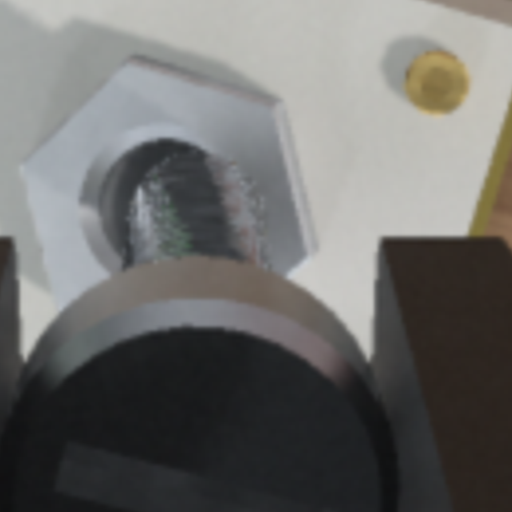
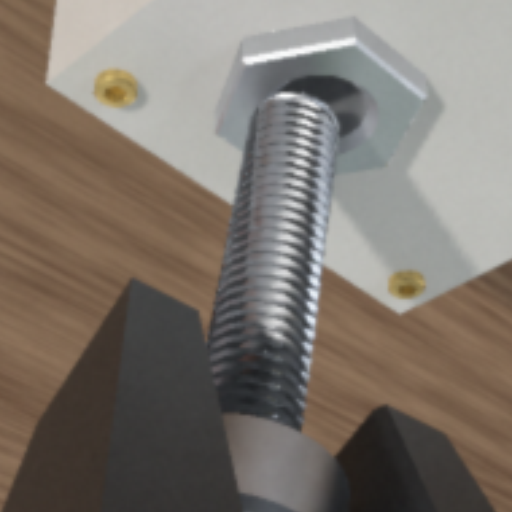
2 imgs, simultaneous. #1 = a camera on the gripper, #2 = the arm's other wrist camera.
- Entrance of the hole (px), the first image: (163, 210)
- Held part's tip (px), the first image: (196, 215)
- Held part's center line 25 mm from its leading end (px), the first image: (196, 309)
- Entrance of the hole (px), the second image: (318, 117)
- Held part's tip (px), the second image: (294, 126)
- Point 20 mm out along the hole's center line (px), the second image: (322, 264)
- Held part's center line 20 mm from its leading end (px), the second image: (274, 254)
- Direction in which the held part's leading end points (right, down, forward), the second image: [0.15, -0.73, 0.66]
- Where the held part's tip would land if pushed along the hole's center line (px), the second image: (294, 109)
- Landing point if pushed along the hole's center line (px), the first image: (203, 210)

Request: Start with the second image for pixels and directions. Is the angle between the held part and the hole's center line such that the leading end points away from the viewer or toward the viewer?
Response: Away

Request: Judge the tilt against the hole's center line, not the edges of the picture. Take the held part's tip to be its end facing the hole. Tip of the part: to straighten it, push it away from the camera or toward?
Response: Toward

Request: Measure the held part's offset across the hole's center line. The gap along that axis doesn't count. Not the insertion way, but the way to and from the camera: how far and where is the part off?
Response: 1.5 mm too close to the camera

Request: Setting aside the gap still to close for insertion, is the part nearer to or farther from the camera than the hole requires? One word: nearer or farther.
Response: nearer

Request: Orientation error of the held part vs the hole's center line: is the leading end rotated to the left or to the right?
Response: Right

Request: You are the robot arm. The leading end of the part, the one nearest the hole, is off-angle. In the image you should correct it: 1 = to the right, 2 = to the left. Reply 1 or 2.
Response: 2

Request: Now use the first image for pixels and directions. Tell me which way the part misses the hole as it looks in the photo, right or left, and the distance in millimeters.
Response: Right, 3.0 millimeters

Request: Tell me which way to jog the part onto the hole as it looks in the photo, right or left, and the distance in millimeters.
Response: Left, 3.0 millimeters
